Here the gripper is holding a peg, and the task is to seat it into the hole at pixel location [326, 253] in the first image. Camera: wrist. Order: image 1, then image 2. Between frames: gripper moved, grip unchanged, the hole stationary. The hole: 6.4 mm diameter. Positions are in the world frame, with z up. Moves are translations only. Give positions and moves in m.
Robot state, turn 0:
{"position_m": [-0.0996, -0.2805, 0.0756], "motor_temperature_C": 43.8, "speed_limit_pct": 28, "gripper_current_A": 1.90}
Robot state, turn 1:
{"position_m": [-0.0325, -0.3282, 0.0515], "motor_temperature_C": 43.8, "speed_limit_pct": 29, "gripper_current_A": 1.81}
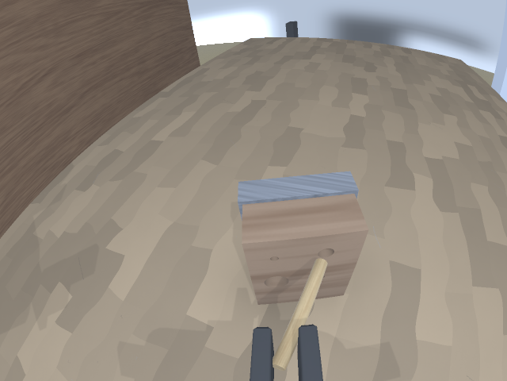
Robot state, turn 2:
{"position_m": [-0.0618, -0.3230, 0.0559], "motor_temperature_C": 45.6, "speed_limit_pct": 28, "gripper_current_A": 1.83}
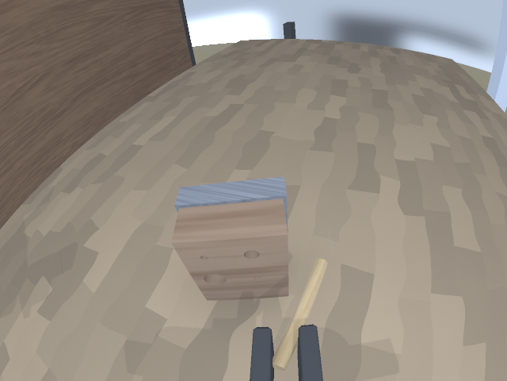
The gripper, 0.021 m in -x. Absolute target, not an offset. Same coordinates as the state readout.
[-0.0828, -0.3230, 0.0559]
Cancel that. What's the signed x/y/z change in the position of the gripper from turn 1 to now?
[-0.0293, 0.0052, 0.0044]
